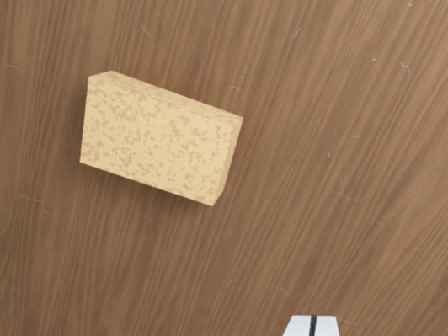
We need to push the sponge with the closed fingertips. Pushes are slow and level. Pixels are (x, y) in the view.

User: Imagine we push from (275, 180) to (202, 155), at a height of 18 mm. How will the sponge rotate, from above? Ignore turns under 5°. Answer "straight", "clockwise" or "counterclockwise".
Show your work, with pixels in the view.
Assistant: In the view, it goes mostly left.
The center of mass is at (163, 139).
The push's line passes through the center of mass.
Pushing left, through the center of mass, slides it with almost no turn.
Answer: straight
